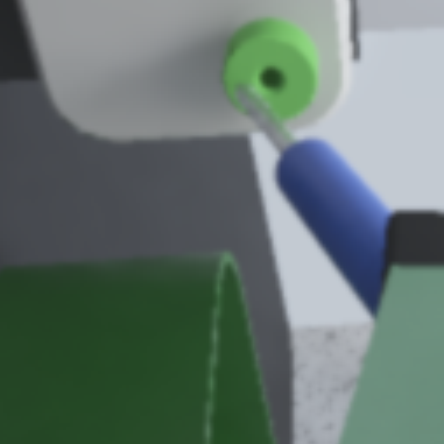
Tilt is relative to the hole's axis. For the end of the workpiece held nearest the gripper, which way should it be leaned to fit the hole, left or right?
left
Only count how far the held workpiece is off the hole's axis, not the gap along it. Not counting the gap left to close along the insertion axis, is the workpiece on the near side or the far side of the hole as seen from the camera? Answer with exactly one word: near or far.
far
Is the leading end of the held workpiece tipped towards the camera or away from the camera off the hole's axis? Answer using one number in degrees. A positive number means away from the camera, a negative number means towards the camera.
+11
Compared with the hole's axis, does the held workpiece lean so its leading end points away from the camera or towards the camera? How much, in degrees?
11 deg away
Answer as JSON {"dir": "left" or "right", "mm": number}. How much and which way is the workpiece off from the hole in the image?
{"dir": "left", "mm": 5.6}
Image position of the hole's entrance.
(270, 81)
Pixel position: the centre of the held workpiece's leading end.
(237, 83)
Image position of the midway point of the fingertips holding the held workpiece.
(439, 325)
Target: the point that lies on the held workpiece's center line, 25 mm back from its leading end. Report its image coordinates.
(277, 132)
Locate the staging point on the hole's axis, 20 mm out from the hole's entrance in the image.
(265, 138)
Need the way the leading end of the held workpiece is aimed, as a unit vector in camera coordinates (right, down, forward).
[-0.40, -0.50, 0.77]
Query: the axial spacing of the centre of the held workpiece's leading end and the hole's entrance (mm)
0.2
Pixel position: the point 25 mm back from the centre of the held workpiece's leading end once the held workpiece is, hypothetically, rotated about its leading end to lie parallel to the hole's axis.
(227, 157)
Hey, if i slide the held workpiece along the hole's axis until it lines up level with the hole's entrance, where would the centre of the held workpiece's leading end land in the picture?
(237, 83)
